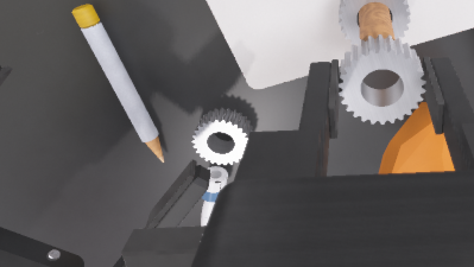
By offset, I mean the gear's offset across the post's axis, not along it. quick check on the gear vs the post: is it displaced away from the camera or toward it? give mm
away from the camera, 9.0 mm
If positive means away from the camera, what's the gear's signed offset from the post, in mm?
+9.0 mm
